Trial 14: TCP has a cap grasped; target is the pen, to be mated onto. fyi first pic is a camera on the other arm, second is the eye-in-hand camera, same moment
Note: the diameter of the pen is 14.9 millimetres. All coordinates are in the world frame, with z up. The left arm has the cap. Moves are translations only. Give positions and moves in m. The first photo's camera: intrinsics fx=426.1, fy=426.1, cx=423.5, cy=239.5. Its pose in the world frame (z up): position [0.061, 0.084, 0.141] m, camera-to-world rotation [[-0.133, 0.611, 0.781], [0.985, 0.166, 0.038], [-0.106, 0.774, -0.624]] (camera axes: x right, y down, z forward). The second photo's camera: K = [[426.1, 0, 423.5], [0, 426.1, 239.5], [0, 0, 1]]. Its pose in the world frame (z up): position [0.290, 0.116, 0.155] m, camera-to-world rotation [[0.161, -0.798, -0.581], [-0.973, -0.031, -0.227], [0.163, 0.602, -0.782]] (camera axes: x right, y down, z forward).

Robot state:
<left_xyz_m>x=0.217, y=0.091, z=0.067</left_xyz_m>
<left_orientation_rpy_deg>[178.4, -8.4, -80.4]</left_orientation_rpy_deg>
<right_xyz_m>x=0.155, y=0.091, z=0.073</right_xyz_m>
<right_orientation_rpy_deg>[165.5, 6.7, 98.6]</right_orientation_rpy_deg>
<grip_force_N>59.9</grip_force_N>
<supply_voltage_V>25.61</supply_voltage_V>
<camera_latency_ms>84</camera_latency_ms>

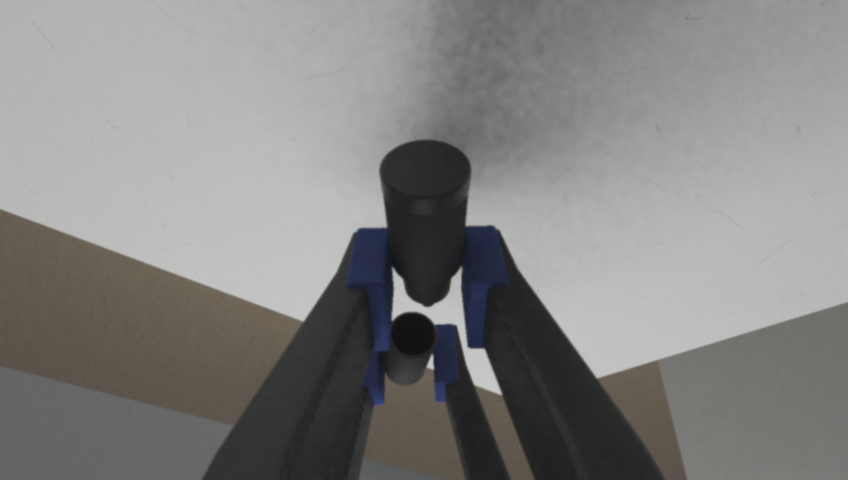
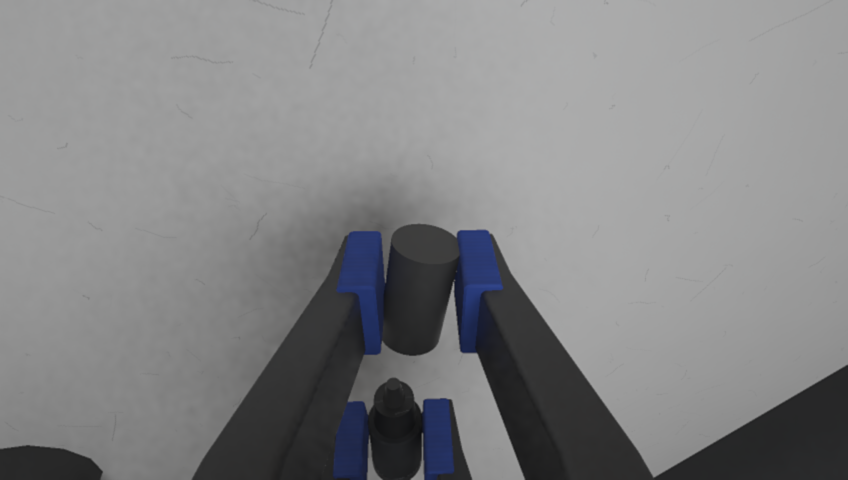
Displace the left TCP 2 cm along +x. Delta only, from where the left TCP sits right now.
x=0.020, y=0.000, z=0.000

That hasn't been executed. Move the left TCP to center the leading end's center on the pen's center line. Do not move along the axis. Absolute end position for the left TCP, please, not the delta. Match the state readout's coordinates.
x=0.216, y=0.096, z=0.068

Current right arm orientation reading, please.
[165.5, 6.7, 98.6]
